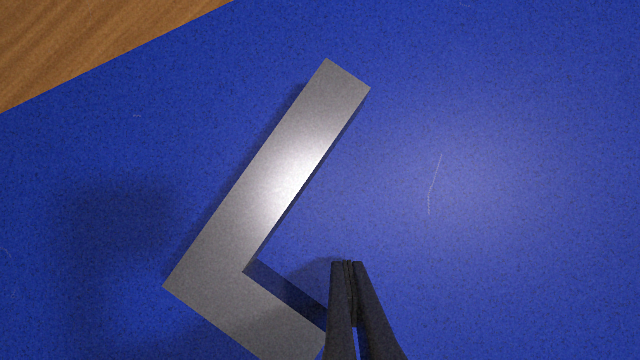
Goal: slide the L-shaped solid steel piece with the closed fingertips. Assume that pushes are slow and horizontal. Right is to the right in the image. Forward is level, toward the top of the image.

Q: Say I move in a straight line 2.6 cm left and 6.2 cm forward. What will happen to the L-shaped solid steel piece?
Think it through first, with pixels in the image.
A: The push goes from (346, 272) to (282, 122).
In the image, it goes mostly up.
The center of mass is at (274, 220).
The push's line passes right of the center of mass.
Pushing up, right of the center of mass, turns it counterclockwise.
Answer: It slides, and turns counterclockwise by about 25° (seen from above).

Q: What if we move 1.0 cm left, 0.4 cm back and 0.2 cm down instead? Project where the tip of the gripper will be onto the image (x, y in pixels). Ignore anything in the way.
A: (321, 280)

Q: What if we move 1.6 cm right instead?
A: (385, 273)
